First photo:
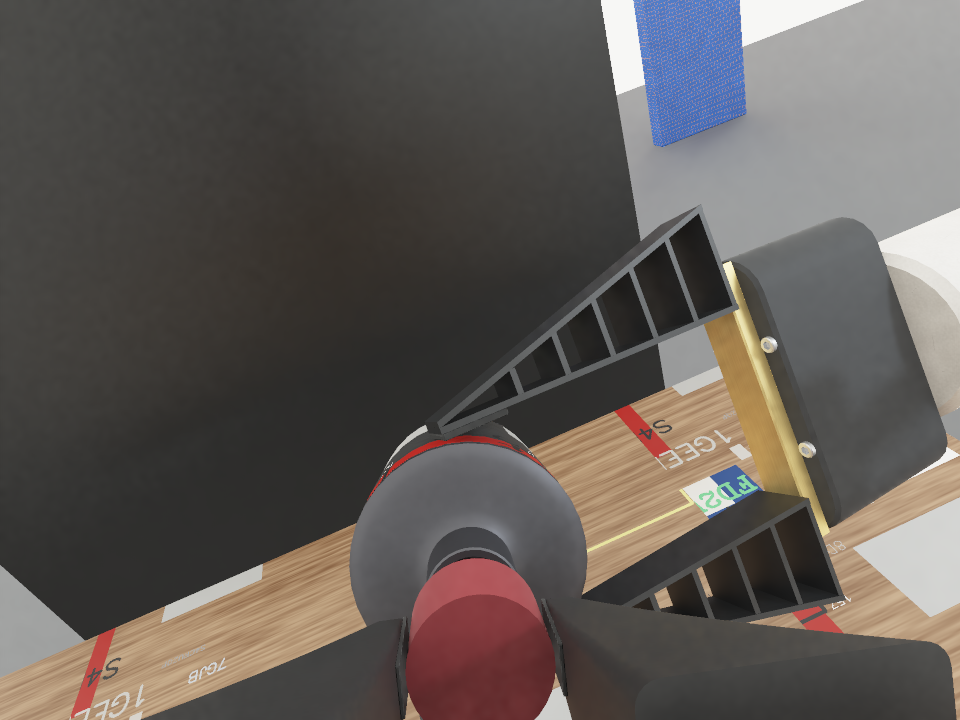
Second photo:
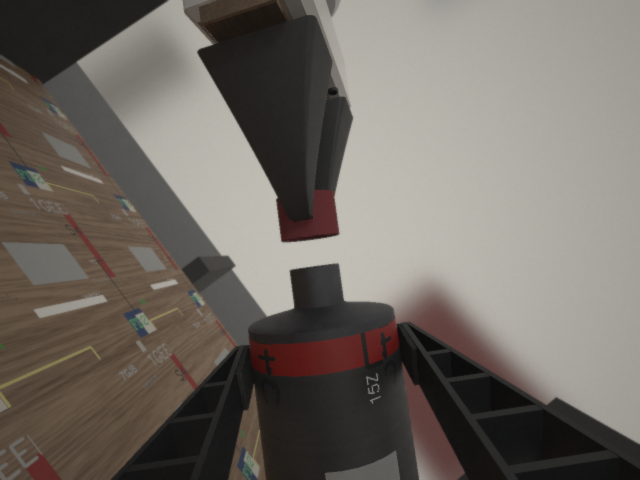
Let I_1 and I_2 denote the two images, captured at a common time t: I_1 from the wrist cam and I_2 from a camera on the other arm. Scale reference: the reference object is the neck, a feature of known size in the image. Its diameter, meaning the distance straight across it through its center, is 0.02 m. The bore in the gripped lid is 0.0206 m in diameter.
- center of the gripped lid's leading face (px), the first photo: (475, 621)
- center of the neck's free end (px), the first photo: (473, 596)
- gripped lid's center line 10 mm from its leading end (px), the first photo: (478, 647)
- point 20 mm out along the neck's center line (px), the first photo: (479, 643)
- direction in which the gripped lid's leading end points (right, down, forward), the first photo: [-0.06, 0.00, 1.00]
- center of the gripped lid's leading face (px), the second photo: (310, 238)
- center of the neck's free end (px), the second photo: (314, 266)
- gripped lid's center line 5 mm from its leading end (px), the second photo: (308, 226)
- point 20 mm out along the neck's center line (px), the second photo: (307, 217)
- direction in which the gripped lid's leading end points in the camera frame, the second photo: [0.13, 0.99, -0.06]
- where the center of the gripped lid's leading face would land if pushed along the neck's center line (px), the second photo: (314, 266)
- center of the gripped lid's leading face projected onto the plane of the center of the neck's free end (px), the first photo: (472, 596)
